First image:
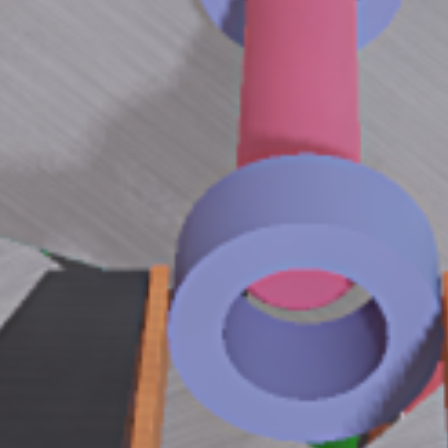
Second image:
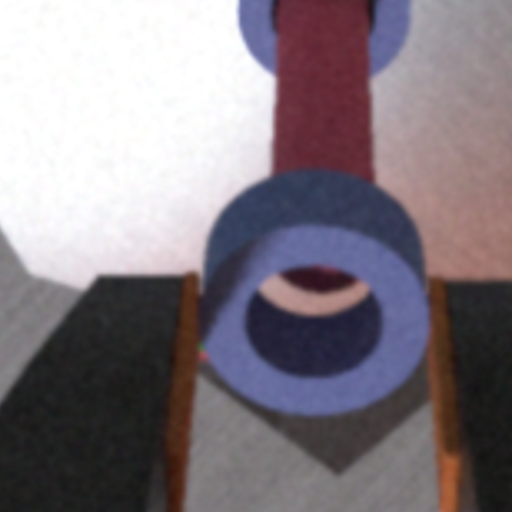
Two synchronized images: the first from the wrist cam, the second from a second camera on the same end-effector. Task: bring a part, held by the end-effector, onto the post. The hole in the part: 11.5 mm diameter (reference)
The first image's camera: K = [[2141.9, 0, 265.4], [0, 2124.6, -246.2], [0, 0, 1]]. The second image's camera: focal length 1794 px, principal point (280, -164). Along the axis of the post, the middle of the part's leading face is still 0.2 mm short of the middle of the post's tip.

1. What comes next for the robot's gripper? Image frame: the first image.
Shift the part 0.7 mm left. Then push it straight on.
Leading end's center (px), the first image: (306, 260)
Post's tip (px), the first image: (297, 264)
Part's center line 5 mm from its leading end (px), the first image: (306, 304)
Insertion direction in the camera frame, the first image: [0.02, -0.41, 0.91]
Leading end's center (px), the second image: (314, 260)
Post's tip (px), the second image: (322, 254)
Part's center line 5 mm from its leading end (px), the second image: (314, 297)
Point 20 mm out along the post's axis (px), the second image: (321, 415)
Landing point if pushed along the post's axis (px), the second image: (314, 259)
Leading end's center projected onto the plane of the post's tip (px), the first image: (306, 258)
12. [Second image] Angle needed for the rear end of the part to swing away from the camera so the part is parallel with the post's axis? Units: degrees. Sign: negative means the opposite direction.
0
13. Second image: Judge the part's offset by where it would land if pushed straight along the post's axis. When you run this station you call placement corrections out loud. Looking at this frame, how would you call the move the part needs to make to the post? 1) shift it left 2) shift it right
2
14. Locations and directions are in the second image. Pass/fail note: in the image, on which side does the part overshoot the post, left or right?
Left
